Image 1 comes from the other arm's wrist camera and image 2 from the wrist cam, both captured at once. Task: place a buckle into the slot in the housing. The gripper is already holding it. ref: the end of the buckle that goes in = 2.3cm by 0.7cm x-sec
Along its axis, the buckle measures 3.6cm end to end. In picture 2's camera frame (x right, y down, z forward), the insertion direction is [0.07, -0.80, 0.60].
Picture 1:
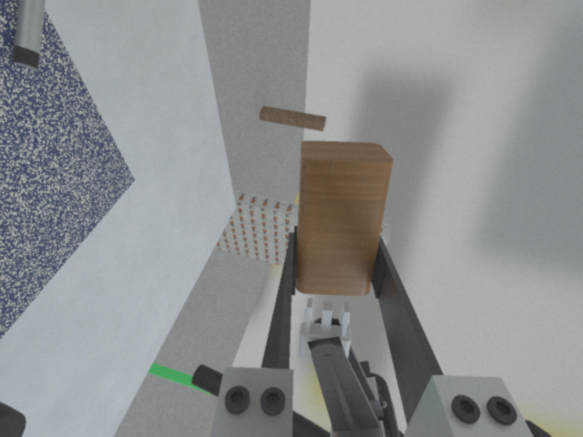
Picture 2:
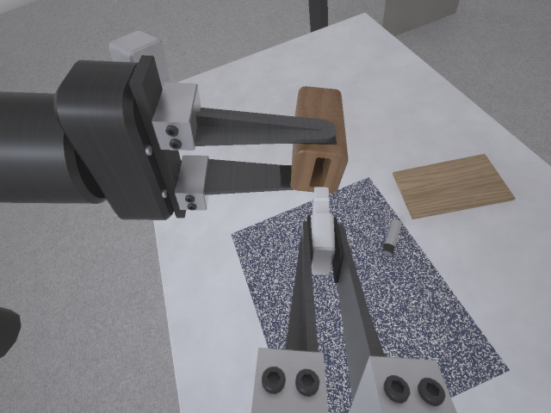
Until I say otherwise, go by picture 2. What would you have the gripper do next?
Turn the buckle 7 degrees clockwise, as seen from its back end. Then slide it straight in.
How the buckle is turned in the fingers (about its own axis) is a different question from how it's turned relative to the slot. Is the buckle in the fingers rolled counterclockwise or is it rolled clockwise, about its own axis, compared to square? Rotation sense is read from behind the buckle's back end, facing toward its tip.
Counterclockwise
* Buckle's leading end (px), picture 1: (327, 304)
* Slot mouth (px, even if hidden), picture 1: (332, 274)
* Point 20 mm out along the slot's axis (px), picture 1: (328, 306)
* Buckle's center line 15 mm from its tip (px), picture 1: (325, 326)
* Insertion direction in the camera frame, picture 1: [0.03, -0.89, -0.46]
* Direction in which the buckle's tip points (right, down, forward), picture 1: [0.03, -0.89, -0.46]
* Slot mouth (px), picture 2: (319, 173)
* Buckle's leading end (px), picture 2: (320, 200)
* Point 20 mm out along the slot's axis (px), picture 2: (320, 201)
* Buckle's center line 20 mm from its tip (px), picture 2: (320, 232)
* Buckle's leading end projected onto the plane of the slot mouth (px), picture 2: (319, 174)
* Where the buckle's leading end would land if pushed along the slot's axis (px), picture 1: (331, 275)
